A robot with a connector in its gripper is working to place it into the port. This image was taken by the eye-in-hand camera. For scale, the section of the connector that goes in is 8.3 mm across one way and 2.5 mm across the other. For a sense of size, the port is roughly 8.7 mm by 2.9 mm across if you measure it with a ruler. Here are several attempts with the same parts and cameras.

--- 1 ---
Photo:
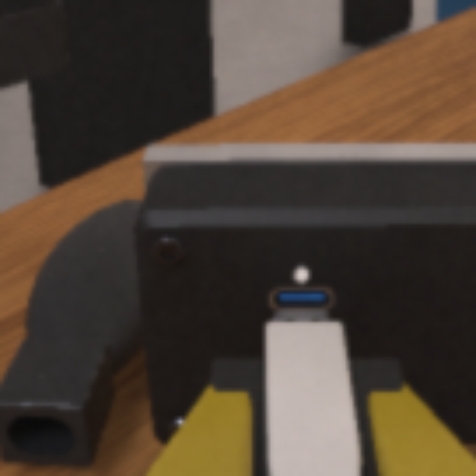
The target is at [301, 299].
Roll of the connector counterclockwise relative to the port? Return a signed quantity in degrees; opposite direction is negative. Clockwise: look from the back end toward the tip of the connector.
-2

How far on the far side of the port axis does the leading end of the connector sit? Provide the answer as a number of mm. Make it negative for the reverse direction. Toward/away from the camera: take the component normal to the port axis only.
0.1

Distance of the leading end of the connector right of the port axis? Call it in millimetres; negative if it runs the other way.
0.0

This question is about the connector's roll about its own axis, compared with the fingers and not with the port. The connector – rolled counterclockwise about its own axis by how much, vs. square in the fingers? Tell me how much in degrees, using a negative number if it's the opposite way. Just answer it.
0
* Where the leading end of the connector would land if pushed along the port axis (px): [301, 299]

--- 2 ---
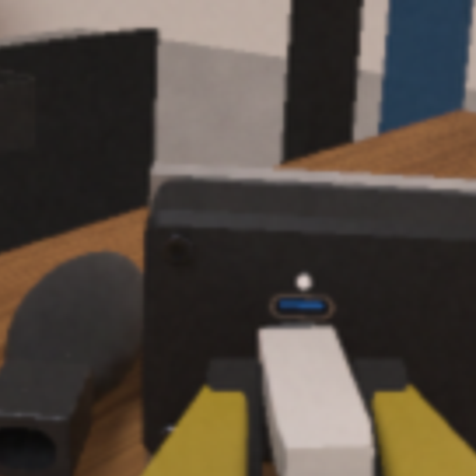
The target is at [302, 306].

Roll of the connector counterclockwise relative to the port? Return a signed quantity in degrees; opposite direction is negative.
3

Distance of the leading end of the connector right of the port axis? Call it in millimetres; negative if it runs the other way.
-2.0

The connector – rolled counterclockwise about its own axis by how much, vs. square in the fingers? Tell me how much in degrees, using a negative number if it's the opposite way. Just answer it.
0
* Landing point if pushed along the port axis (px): [289, 308]

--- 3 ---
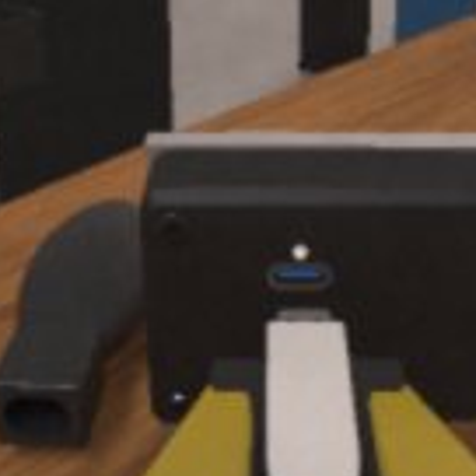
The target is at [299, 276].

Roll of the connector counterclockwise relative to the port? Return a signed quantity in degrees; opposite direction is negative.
0

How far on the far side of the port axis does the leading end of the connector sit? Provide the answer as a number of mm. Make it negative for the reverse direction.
0.1

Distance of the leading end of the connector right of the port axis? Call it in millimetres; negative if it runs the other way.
0.2

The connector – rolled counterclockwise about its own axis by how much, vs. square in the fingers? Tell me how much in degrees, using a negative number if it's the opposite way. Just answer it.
0
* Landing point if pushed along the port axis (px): [300, 276]

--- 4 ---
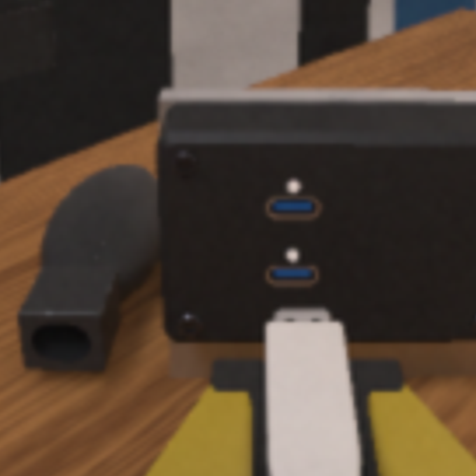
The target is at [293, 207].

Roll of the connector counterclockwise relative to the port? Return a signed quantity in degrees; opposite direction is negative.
0

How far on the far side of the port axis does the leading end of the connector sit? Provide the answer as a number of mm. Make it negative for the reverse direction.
0.0

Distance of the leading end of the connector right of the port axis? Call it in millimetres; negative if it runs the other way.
0.0

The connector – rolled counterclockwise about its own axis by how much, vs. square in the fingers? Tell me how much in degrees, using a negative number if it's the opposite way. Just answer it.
0
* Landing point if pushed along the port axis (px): [293, 207]

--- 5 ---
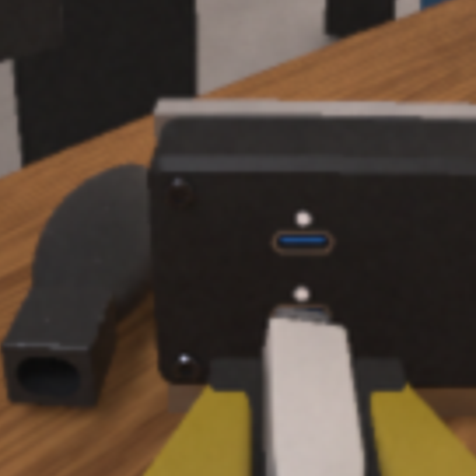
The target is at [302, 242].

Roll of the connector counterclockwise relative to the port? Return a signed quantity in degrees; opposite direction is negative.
-9

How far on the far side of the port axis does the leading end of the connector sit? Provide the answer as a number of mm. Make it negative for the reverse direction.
2.7

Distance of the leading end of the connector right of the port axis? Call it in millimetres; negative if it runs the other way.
-0.3

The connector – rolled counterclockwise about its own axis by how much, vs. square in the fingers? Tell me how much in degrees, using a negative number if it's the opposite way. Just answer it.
-9
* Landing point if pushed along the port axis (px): [301, 257]

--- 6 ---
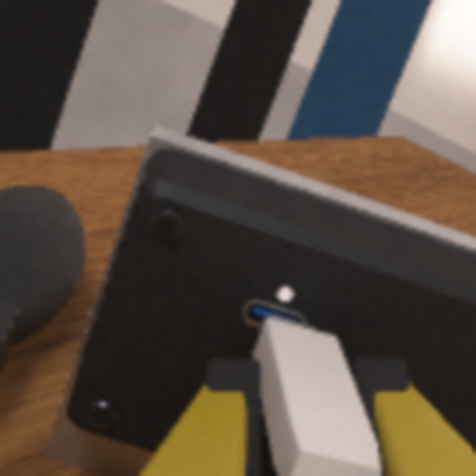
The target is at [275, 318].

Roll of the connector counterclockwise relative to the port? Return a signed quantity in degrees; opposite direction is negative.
2

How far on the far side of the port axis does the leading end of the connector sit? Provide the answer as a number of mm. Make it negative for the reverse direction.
0.9

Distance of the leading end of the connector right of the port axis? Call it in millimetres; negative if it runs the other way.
2.0

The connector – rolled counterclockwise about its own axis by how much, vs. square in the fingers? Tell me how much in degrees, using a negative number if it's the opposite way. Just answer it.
-18
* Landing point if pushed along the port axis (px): [288, 322]

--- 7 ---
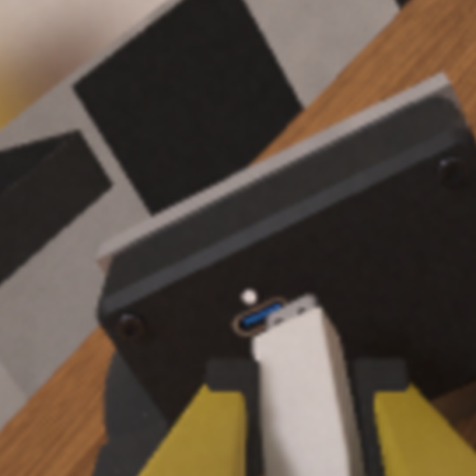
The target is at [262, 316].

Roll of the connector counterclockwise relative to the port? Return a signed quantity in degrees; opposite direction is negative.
1

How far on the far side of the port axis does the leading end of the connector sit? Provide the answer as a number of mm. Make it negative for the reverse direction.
-8.9

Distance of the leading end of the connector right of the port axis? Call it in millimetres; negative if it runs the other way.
4.6

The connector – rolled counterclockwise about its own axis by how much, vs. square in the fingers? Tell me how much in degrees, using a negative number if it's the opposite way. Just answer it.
29
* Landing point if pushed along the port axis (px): [289, 266]

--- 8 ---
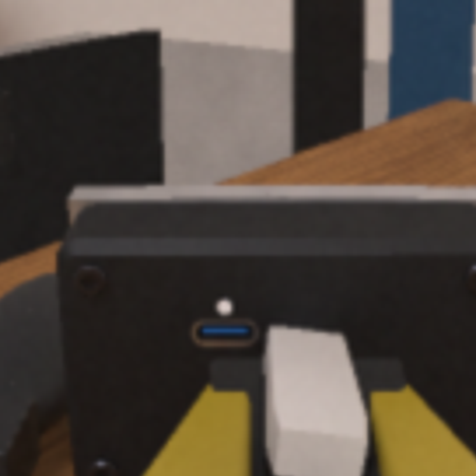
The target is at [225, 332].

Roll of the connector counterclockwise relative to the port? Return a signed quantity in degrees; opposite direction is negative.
-8

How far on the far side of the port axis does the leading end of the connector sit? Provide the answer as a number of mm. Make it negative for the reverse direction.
0.7

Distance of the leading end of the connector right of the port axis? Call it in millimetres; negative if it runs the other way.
11.3

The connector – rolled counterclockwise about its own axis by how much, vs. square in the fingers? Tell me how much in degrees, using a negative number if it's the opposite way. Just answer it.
-8
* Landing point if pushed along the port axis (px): [301, 335]
